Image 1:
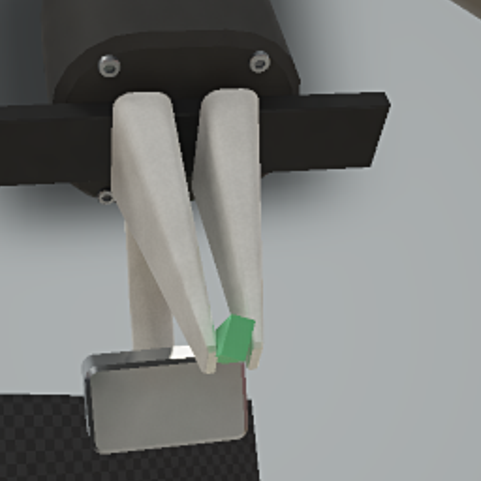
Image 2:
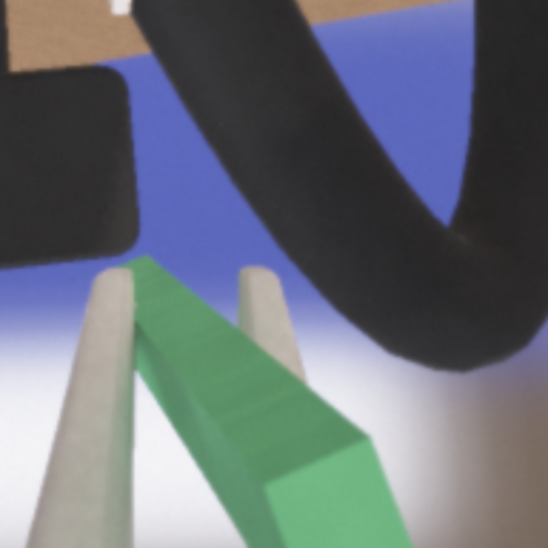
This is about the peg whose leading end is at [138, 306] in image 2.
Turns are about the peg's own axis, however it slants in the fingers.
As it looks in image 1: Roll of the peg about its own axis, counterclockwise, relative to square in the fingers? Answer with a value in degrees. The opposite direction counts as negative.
-20

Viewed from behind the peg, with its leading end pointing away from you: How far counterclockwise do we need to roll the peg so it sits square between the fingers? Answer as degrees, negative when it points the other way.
-20
